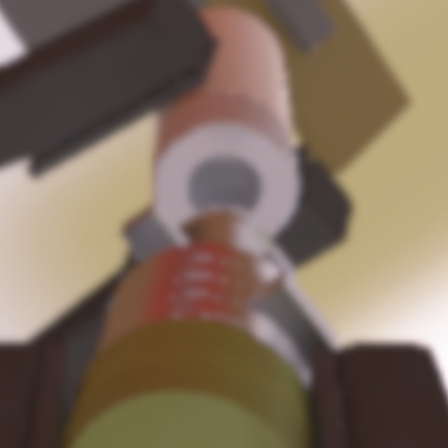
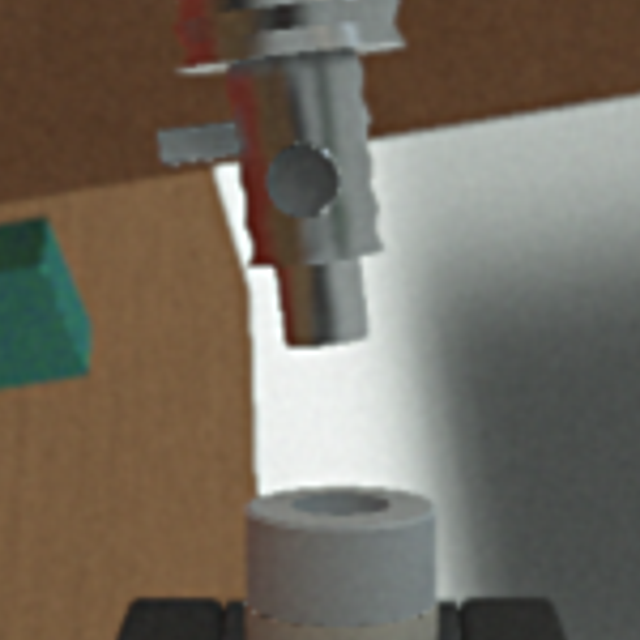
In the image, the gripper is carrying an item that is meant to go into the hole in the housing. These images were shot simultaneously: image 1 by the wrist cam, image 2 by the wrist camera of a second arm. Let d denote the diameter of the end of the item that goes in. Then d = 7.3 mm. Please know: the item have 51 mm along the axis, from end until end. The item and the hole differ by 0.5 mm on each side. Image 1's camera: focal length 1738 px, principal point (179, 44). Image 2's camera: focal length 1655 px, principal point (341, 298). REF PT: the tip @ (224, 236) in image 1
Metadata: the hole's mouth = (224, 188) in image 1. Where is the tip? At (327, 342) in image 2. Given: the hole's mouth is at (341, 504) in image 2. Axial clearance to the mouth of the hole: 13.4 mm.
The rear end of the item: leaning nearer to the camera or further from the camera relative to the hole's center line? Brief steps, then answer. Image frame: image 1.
If it were straight, the item would be seen about 28° from end-on
It's seen about 23° from end-on
Its rear end leans 28 - 23 = 5° nearer to the camera, so its tip points further from the camera
So: Nearer
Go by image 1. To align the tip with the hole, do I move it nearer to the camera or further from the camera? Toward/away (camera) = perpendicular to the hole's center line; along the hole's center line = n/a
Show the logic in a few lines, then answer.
Image 1: tip at (224, 236), hole at (224, 188)
Image 2: tip at (327, 342), hole at (341, 504)
Let g be the gap along the axis, d the offset away from image 1's camera, and s the offset to the right in image 1
s ≈ -0.2 mm
In image 1 it looks 4.9 mm out along the axis: 0.45 g + 0.89 d = 4.9
In image 2 it looks 13.2 mm out along the axis: 0.98 g - 0.13 d + 0.18 s = 13.2
Solving: g = 13.3 mm, d = -1.2 mm
So: Further
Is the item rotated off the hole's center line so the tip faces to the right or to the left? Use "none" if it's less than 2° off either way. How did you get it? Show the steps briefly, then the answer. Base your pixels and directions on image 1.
Tip at (224, 236)
30 mm back along its center line: (202, 372)
If it were straight, that would be at (231, 401)
The difference has a component of 27.1 px to the left
At about 11.61 px/mm, that's 27.1 / 11.61 = 2.3 mm
Its rear end leans asin(2.3 / 30) = 4° that way, so its tip points to the right
So: Right
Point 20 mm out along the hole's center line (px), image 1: (228, 279)
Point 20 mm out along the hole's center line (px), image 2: (341, 264)
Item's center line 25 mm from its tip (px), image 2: (288, 39)
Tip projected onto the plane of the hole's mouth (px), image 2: (327, 502)
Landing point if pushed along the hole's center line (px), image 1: (222, 178)
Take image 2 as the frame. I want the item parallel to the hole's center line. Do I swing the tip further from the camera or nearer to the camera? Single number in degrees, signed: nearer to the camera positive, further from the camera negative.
0
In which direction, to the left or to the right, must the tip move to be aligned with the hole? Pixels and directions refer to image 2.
Right
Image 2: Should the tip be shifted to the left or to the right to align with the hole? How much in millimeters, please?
Right, 1.2 mm
